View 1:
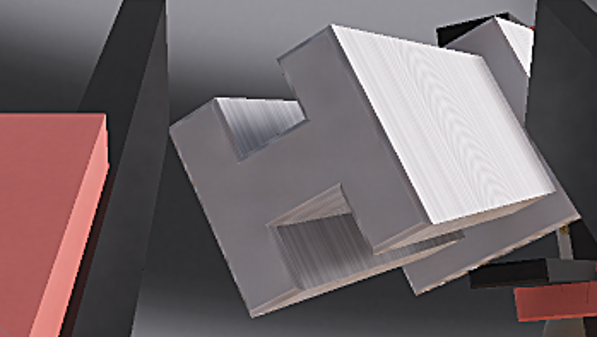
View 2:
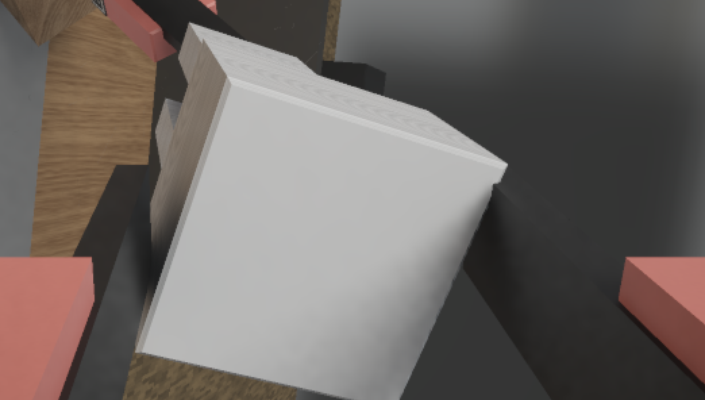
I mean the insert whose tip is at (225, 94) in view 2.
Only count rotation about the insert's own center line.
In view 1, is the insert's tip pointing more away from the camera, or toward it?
Toward
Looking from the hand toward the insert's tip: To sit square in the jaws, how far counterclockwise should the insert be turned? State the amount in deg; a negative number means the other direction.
19
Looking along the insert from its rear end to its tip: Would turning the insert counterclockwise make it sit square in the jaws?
Yes
